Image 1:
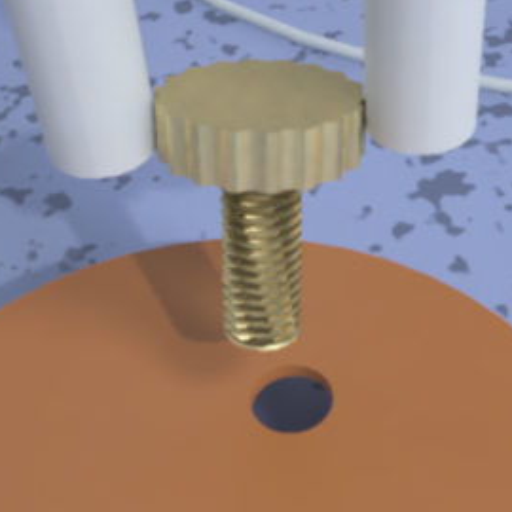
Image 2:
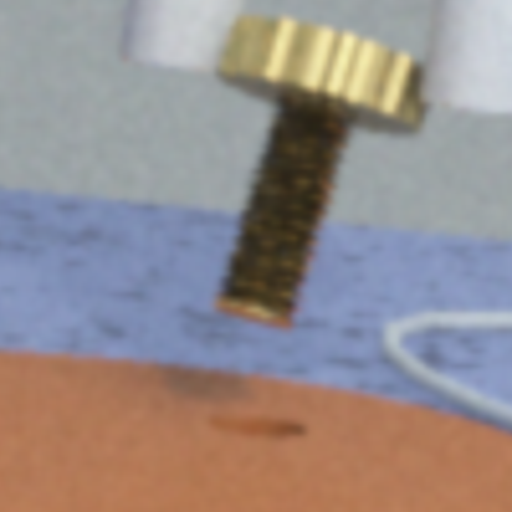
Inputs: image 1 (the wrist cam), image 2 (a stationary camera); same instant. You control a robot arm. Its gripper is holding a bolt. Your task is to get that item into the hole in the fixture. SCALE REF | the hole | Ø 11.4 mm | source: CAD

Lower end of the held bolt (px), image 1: (262,332)
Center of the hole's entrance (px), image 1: (291,398)
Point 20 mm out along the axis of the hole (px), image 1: (281,302)
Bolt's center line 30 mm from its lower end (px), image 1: (260,109)
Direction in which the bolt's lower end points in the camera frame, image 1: [-0.02, 0.84, 0.54]
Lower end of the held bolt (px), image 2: (252,318)
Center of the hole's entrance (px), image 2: (257,426)
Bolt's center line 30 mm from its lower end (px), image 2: (330,64)
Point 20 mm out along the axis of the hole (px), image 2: (278,249)
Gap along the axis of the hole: 11.5 mm
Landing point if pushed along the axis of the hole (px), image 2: (240,419)
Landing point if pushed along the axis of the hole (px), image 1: (269,385)
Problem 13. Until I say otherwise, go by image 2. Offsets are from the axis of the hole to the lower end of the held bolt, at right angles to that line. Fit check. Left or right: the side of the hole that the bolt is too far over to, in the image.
Left
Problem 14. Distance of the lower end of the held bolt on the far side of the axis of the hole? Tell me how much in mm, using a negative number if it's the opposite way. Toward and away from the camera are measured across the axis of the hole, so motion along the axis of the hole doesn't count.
3.4
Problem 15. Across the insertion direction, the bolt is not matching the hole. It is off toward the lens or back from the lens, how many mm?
Back from the lens, 3.4 mm.
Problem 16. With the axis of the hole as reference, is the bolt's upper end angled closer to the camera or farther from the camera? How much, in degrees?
Farther, 15 degrees
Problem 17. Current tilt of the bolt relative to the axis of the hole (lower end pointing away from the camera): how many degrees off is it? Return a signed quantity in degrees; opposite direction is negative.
-15
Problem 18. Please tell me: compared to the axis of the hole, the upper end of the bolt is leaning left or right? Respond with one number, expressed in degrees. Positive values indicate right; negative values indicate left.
10
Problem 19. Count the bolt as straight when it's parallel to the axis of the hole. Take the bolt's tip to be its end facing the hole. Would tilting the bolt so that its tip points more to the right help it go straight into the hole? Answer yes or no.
yes
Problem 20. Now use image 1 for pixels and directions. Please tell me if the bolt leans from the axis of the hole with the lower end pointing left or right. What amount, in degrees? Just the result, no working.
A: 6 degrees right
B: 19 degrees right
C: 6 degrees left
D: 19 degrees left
C
